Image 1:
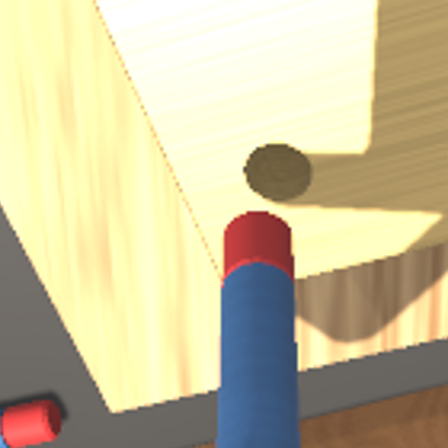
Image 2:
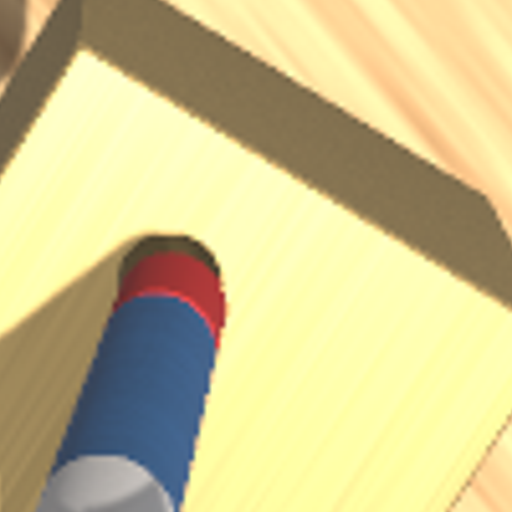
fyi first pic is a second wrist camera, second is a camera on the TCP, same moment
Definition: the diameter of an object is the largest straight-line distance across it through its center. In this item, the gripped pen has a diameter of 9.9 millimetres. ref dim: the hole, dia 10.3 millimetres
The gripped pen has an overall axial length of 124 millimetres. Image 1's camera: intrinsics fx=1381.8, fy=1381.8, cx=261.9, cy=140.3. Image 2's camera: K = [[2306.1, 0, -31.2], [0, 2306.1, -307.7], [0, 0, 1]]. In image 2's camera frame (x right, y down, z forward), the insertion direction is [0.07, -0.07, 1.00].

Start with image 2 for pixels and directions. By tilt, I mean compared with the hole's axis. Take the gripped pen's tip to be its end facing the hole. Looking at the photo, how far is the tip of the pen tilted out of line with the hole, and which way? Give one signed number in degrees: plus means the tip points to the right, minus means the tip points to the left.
7°

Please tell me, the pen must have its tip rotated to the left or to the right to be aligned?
To the left.

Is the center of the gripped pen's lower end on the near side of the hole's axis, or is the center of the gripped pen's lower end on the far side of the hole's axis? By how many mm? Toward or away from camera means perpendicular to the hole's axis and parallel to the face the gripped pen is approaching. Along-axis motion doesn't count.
2.8 mm to the near side

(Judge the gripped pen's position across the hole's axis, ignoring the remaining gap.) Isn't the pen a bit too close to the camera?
Yes

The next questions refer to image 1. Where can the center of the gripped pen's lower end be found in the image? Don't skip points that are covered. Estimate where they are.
(257, 234)

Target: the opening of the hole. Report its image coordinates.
(278, 172)

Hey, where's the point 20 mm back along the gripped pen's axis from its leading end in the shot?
(258, 329)

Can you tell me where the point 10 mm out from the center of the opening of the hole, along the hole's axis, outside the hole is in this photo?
(272, 208)

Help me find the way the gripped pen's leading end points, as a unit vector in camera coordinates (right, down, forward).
[0.00, -0.56, 0.83]

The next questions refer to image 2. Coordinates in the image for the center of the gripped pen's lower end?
(173, 302)

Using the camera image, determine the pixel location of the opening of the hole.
(170, 284)

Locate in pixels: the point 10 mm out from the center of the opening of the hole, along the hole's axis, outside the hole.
(172, 319)

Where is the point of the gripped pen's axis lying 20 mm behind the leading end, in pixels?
(148, 382)

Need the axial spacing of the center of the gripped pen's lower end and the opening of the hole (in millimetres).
13.4

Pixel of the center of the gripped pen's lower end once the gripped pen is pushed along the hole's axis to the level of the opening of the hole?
(170, 256)

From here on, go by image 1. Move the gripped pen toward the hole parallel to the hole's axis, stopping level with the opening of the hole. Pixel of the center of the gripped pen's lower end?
(266, 184)
